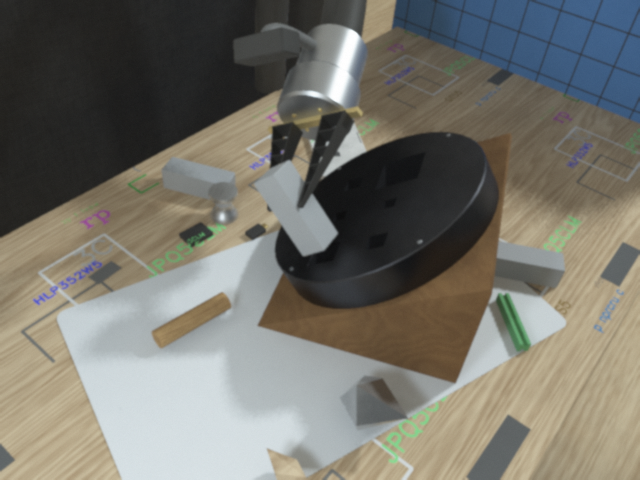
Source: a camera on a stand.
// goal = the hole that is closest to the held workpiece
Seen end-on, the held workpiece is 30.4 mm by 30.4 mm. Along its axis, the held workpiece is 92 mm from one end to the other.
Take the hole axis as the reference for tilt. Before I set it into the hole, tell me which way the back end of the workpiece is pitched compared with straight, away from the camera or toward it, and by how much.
Away from the camera by 11°
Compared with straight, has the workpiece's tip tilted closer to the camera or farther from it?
Closer to the camera.
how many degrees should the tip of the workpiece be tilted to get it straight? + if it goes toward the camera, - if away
-11°
